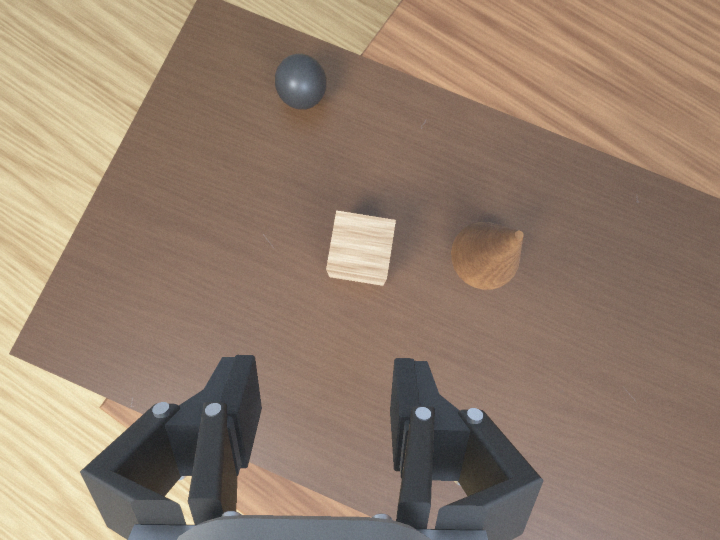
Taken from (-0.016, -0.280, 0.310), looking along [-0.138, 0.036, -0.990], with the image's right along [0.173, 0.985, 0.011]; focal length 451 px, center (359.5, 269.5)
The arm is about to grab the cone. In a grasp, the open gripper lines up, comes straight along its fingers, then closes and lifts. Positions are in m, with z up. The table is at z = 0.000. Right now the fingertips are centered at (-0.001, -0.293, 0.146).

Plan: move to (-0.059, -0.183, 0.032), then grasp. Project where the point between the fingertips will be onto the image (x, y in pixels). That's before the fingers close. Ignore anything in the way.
(495, 240)

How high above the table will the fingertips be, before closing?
0.032 m

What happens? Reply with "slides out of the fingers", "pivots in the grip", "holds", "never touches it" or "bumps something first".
holds

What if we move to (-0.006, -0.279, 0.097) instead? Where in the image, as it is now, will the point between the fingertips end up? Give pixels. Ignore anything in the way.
(360, 356)

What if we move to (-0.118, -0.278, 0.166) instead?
(309, 42)
